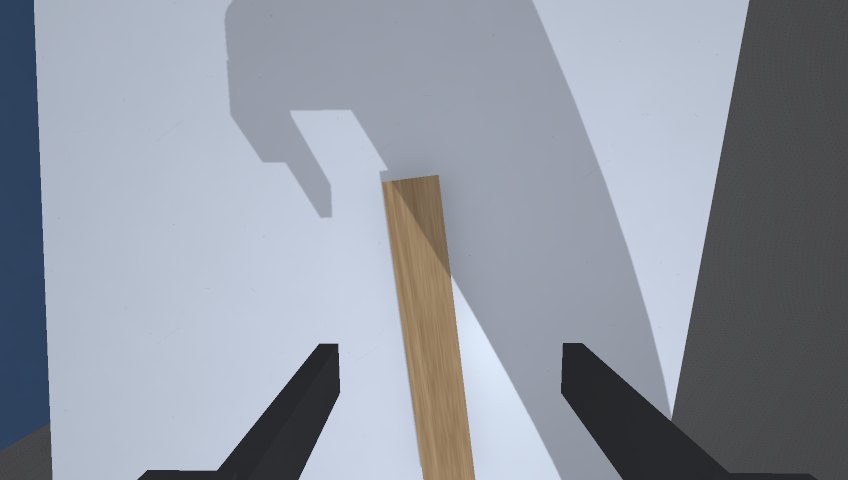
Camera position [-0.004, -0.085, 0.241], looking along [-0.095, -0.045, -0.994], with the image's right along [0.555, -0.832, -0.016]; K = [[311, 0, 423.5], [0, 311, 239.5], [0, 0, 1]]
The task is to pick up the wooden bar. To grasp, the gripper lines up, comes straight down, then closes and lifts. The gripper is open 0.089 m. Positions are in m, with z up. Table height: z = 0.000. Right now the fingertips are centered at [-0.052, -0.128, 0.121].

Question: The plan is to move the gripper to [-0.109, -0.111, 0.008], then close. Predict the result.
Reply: A finger hits the wooden bar on the way in.

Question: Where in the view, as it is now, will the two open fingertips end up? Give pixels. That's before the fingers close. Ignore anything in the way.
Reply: [325, 338] and [438, 338]

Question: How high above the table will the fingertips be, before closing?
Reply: 0.008 m
